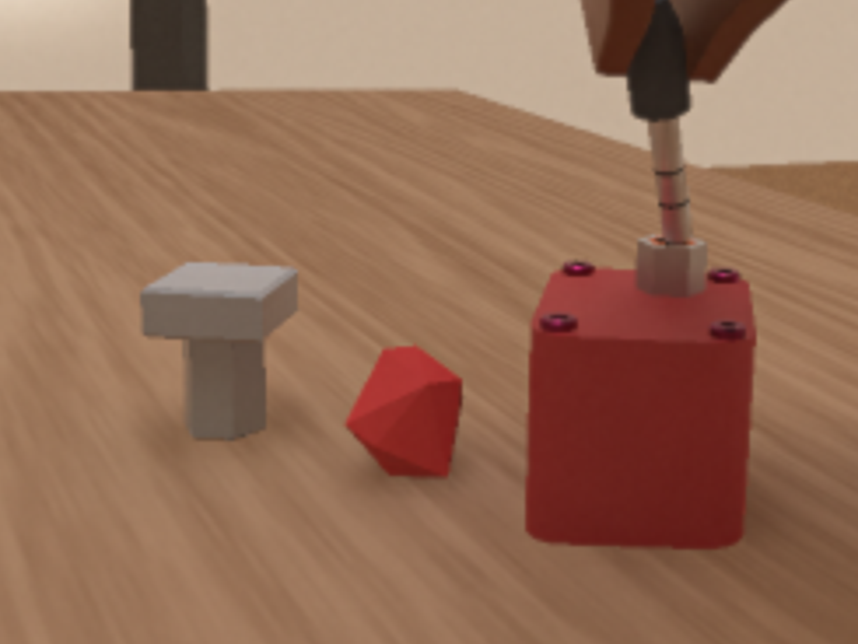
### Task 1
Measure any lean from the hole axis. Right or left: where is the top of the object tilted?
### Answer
left
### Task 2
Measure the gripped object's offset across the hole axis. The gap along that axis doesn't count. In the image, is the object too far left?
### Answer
No
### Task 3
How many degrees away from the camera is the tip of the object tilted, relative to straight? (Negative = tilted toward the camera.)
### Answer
18°
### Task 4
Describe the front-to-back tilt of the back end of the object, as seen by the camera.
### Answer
Leaning toward the camera
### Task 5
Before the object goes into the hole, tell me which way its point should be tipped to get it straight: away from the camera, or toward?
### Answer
Toward
